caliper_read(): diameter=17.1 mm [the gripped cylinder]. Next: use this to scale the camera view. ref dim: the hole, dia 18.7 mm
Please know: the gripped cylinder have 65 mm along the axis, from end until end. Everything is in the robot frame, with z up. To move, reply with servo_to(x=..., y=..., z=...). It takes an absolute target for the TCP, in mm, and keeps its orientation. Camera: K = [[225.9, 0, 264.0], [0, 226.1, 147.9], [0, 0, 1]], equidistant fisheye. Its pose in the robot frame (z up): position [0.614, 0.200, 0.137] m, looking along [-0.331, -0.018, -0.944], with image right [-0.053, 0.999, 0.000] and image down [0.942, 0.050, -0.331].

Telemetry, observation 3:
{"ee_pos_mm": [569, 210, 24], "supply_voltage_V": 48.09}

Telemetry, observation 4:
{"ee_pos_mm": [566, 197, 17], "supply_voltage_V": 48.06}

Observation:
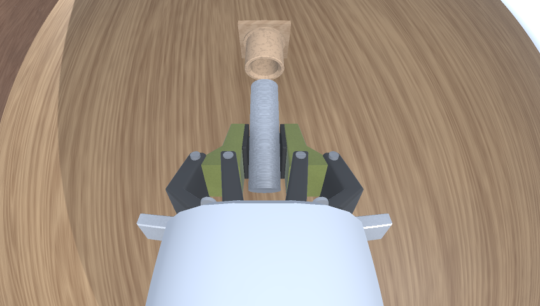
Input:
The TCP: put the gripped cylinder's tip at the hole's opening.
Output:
servo_to(x=551, y=196, z=17)

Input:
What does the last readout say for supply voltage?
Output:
48.06 V
